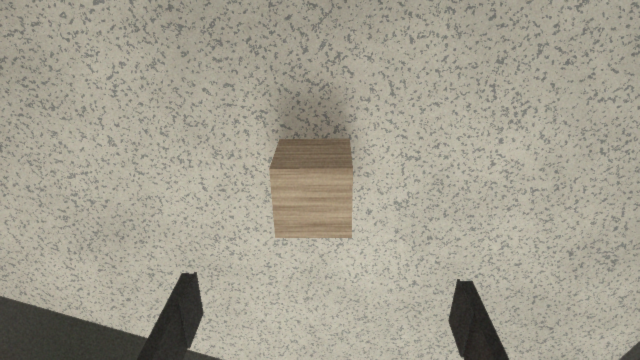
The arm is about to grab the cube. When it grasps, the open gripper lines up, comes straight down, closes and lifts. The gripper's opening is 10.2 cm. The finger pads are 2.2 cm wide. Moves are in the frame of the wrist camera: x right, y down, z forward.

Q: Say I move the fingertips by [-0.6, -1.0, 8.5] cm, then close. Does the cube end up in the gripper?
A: No

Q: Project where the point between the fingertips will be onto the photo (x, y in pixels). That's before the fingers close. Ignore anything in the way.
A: [313, 240]

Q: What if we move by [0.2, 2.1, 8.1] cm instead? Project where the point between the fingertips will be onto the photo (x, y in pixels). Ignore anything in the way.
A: [326, 291]

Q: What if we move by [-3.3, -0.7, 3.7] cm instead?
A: [259, 259]

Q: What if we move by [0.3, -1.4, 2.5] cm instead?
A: [330, 251]

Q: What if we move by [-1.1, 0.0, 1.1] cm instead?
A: [299, 289]

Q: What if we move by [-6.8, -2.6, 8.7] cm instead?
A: [214, 213]

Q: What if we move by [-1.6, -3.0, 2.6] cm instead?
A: [291, 217]

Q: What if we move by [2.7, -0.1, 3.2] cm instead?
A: [379, 274]

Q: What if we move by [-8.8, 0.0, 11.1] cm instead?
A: [196, 248]
